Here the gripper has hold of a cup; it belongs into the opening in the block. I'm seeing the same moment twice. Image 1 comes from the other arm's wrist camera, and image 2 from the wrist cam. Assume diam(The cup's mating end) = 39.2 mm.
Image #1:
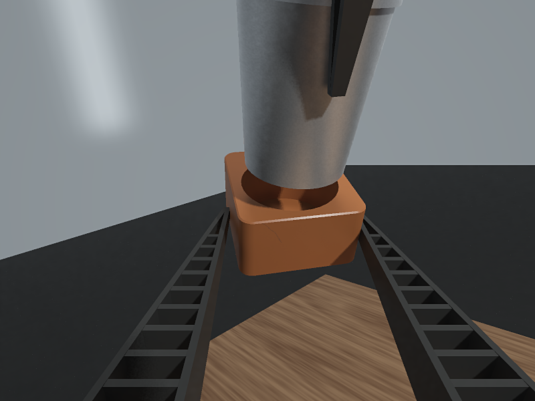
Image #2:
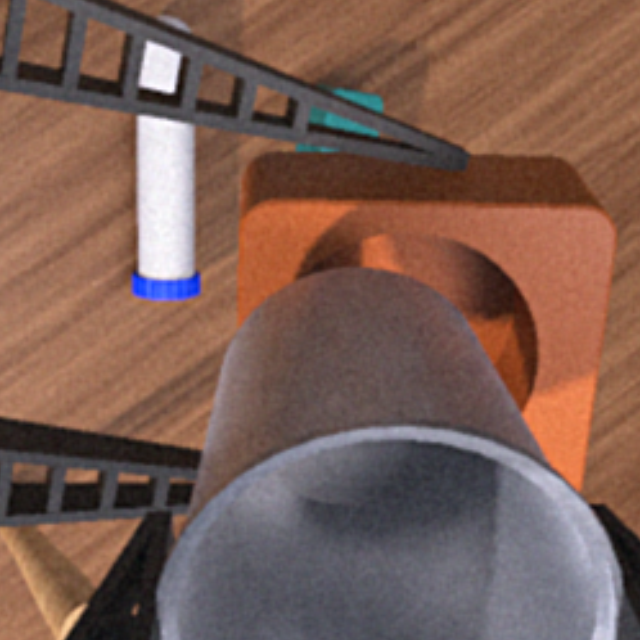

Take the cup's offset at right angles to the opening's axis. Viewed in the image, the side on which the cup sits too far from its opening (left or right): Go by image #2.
Left
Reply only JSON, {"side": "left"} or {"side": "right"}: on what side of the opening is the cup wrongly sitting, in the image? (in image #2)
{"side": "left"}
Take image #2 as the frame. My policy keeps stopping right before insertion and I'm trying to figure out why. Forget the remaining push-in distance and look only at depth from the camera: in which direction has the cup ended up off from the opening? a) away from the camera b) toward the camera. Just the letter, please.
b
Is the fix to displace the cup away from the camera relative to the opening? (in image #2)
Yes
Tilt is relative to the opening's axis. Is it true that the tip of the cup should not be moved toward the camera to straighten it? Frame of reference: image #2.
Yes
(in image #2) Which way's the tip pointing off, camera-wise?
Toward the camera.
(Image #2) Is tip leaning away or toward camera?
toward
